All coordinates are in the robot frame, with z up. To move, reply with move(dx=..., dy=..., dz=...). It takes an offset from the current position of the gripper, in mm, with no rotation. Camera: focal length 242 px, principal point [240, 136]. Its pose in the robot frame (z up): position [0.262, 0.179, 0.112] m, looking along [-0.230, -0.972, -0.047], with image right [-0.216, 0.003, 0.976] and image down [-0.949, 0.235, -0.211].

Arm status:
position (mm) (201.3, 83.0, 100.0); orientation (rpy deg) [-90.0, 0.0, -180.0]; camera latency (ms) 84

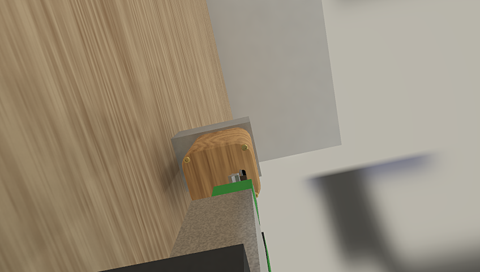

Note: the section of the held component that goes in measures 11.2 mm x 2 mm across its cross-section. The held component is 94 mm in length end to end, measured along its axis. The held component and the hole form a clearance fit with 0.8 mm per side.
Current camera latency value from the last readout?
84 ms

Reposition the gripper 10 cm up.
move(dx=0.0, dy=0.0, dz=100.0)

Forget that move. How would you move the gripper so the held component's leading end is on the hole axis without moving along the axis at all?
move(dx=-1.9, dy=0.0, dz=1.5)
